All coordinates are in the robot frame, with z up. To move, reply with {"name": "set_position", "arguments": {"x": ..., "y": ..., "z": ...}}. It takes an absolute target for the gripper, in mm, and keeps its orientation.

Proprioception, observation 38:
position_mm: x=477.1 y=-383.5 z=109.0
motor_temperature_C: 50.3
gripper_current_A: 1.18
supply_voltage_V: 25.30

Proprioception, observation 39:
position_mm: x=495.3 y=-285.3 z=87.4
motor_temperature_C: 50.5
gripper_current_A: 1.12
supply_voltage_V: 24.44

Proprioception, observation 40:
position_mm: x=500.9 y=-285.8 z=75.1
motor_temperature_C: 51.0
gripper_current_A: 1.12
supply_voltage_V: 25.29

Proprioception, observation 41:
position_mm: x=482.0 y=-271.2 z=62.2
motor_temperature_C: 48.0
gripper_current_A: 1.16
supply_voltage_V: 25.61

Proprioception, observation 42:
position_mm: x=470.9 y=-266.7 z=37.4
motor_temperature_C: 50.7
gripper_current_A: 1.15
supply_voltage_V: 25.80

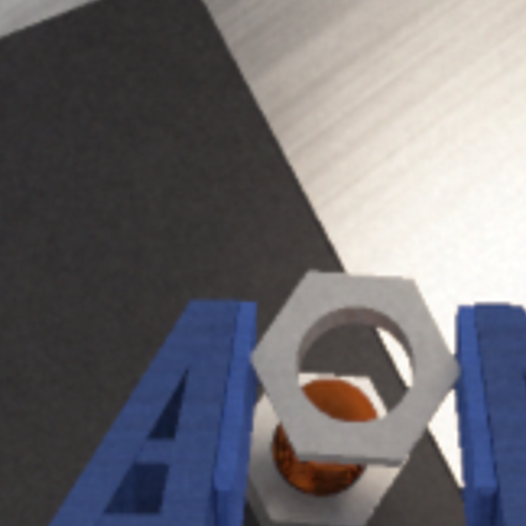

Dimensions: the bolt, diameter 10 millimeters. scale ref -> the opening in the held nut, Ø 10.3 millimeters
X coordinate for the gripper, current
470.9
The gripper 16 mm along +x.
{"name": "set_position", "arguments": {"x": 486.9, "y": -266.7, "z": 37.4}}
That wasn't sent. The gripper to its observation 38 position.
{"name": "set_position", "arguments": {"x": 477.1, "y": -383.5, "z": 109.0}}
